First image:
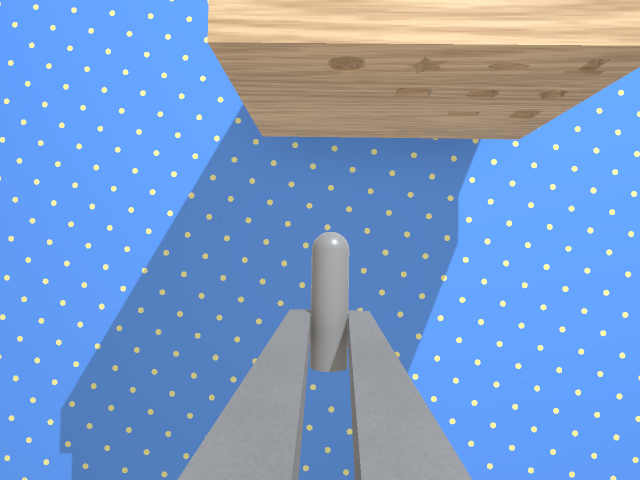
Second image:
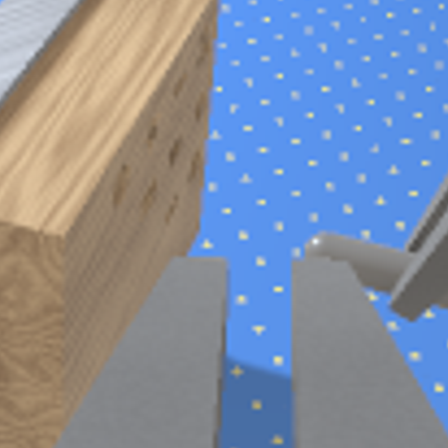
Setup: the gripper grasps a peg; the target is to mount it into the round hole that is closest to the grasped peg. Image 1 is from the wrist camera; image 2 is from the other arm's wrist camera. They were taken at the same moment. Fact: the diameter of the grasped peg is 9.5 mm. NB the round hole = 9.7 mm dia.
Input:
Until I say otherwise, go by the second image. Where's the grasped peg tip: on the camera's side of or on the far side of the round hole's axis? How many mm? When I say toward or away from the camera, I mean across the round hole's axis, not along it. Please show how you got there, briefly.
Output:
The second image: tip at (304, 248), round hole at (121, 185)
The first image: tip at (330, 232), round hole at (346, 65)
Let g be the gap along the axis, d the offset away from the second image's camera, and s the offset downward in the second image
s ≈ 3.3 mm
In the second image it looks 40.5 mm out along the axis: 0.97 g + 0.25 d = 40.5
In the first image it looks -3.2 mm across the axis (right is positive): 0.72 d - 0.69 s = -3.2
Solving: g = 42.1 mm, d = -1.3 mm
Answer: camera's side, 1.3 mm

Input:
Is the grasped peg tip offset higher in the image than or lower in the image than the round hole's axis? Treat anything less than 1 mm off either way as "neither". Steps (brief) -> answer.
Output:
Tip at (304, 248), round hole at (121, 185)
Gap along the axis ≈ 42.2 mm
Pushed straight in, it lands at (115, 200)
Its miss has a component of 15.5 px down in the image
Scale that way ≈ 4.64 px/mm
Offset = 15.5 / 4.64 = 3.3 mm
Answer: lower

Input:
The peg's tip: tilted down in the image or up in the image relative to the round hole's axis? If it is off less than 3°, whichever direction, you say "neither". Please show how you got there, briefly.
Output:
Tip at (304, 248)
10 mm back along its center line: (350, 260)
If it were straight, that would be at (350, 260)
The difference has a component of 0.0 px up in the image
At about 4.83 px/mm, that's 0.0 / 4.83 = 0.0 mm
Its back end leans asin(0.0 / 10) = 0° that way
Answer: neither
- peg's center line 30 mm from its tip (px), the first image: (328, 351)
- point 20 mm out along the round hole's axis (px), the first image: (345, 143)
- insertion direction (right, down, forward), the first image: [0.02, -1.00, 0.03]
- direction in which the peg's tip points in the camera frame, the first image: [0.02, -1.00, 0.03]
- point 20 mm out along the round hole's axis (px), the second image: (208, 208)
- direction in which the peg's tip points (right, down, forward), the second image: [-0.96, -0.22, 0.19]
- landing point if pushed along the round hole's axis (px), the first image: (333, 67)

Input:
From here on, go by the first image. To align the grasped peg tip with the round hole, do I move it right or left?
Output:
right
